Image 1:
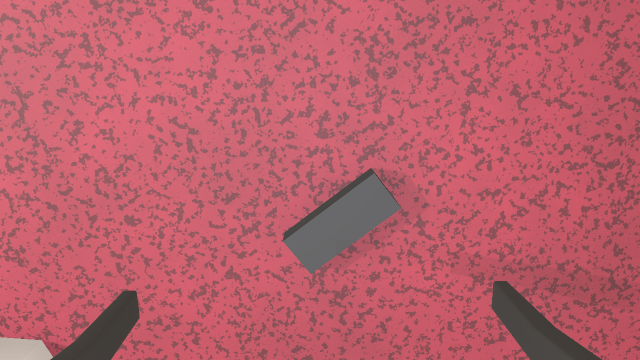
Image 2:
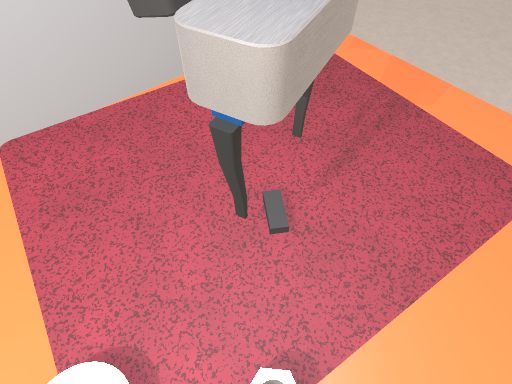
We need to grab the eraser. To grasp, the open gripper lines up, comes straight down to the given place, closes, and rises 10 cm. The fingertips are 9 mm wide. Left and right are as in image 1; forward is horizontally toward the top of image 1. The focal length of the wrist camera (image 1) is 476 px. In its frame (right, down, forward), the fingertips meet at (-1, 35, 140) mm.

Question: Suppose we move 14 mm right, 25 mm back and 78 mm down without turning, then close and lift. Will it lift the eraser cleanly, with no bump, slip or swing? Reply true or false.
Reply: false

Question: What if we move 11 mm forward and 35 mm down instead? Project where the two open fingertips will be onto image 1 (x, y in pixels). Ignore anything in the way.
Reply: (169, 227) and (459, 220)
